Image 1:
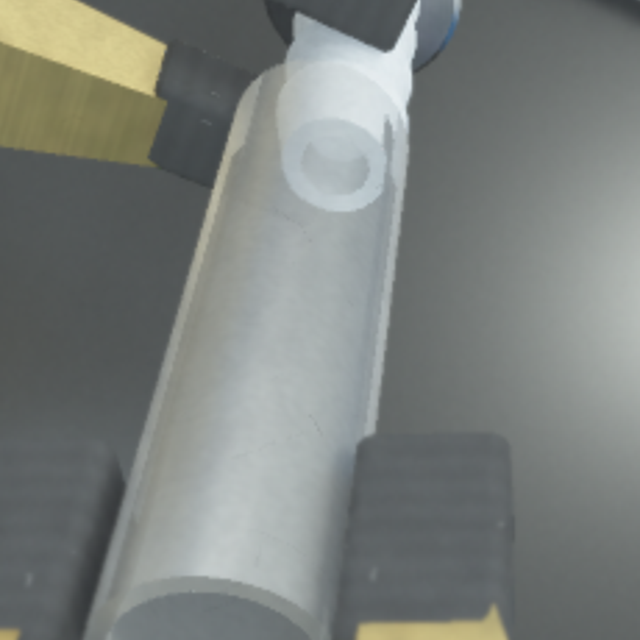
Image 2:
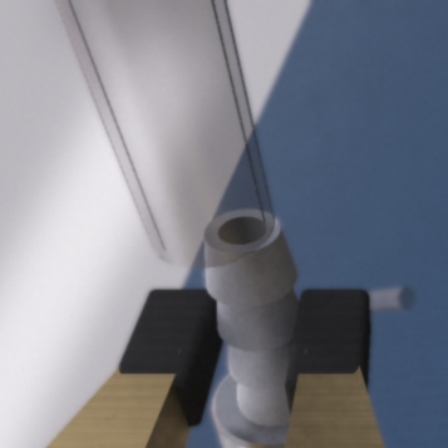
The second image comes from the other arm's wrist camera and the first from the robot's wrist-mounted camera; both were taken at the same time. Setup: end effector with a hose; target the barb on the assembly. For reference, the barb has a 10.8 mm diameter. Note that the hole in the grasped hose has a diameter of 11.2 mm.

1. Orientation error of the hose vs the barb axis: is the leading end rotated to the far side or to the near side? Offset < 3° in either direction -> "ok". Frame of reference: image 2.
ok
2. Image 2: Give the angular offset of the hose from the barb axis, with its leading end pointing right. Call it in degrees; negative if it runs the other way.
3
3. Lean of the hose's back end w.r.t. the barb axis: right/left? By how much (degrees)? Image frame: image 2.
3° left
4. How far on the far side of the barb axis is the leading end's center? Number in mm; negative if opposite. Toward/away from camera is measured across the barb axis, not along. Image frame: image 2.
-1
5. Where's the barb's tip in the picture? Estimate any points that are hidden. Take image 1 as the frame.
[335, 166]
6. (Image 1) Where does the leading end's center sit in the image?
[322, 140]
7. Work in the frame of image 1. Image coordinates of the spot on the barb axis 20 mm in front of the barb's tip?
[311, 323]
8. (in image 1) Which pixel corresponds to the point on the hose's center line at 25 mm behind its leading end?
[283, 329]
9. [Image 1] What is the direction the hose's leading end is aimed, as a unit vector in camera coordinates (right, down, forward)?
[-0.02, -0.72, 0.70]
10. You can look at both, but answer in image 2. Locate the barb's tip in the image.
[242, 230]
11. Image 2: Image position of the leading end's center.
[213, 230]
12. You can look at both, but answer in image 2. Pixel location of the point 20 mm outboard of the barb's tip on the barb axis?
[204, 45]
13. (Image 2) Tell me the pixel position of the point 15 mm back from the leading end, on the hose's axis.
[172, 96]
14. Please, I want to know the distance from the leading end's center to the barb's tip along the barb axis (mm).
1
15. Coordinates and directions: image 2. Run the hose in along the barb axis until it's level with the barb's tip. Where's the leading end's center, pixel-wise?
[216, 240]
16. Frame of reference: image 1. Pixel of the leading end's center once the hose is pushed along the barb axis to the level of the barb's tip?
[323, 130]
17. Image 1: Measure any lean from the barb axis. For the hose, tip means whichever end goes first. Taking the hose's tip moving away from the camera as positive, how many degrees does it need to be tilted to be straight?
-3°
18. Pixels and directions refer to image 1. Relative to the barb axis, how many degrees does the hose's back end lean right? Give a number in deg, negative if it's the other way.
-1
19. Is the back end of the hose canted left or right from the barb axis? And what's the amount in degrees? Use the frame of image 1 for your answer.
1° left
